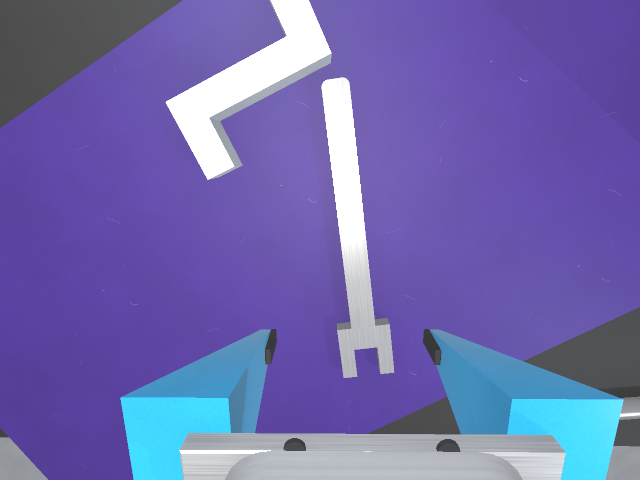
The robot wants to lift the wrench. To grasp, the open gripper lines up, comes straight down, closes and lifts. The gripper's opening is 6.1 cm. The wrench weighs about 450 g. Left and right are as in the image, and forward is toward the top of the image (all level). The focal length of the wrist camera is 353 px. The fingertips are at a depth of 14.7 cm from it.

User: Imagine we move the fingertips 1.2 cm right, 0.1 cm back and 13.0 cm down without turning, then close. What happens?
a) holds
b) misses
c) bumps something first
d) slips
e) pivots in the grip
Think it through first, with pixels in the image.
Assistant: Open fingertips: (315, 253) and (393, 253)
Their height above the table: 0.6 cm
Way in: clear.
The fingers overlap it by 0.5 cm from their tips.
Width at the pads: 1.9 cm
Once gripped, the pads press on it about 5° from head-on.
Weight: about 450 g
Center of mass: (354, 253), 0.1 cm horizontally from the middle of where it's gripped
The pads can hold that.
Answer: a

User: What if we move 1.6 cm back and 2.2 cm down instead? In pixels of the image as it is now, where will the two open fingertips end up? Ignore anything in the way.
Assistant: (283, 342) and (408, 343)
